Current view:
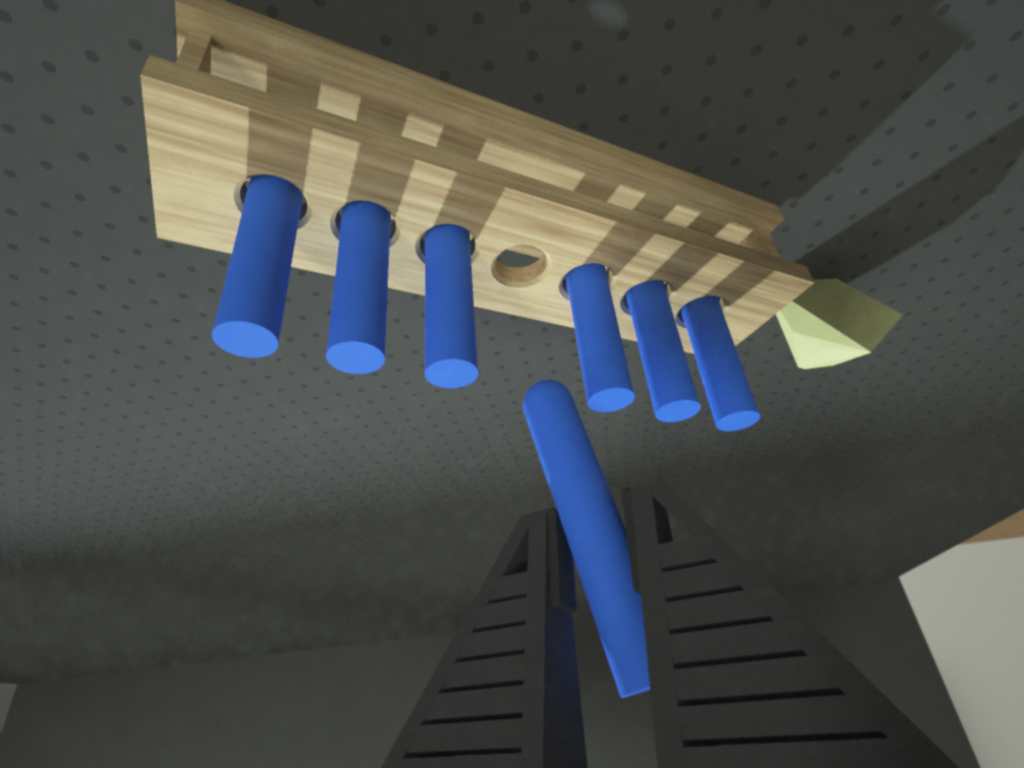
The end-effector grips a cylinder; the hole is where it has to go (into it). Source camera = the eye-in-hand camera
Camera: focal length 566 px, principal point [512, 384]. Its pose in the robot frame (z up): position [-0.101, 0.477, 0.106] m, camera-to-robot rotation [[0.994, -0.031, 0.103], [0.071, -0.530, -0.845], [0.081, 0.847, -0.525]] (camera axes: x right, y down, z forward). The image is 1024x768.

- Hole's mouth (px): [521, 267]
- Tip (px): [541, 384]
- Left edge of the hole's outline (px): [495, 270]
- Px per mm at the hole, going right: 4.9
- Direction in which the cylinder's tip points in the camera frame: [-0.27, -0.80, 0.54]
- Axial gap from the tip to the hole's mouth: 28.2 mm
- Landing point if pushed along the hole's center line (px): [525, 267]
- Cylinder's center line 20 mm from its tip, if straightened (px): [554, 492]
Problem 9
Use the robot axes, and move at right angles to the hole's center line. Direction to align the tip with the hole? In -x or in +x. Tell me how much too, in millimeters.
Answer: 0.9 mm -x
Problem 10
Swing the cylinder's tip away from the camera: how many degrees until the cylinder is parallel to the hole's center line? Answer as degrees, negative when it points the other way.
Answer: -1
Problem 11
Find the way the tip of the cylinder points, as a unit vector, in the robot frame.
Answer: [-0.19, -0.05, -0.98]
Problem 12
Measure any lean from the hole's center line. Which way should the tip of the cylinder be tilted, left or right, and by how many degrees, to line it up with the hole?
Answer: Right, 11 degrees
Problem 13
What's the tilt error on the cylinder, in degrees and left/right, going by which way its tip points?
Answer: 11° left
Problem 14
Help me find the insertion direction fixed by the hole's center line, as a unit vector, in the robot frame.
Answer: [0.00, 0.00, -1.00]
